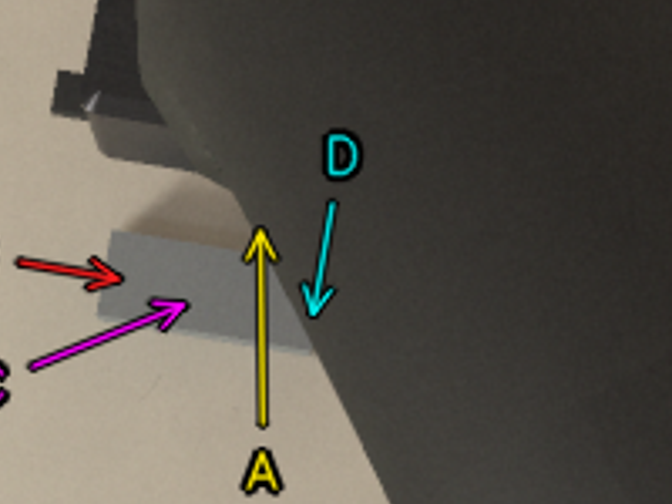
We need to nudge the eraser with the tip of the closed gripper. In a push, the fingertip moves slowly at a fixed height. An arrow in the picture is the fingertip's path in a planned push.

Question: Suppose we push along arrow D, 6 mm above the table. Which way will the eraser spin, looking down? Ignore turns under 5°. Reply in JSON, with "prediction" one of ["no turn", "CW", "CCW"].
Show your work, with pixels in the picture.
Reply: The push goes from [332, 202] to [313, 314].
In the picture, it goes mostly down.
The center of mass is at [212, 293].
The push's line passes right of the center of mass.
Pushing down, right of the center of mass, turns it clockwise.
Answer: {"prediction": "CW"}
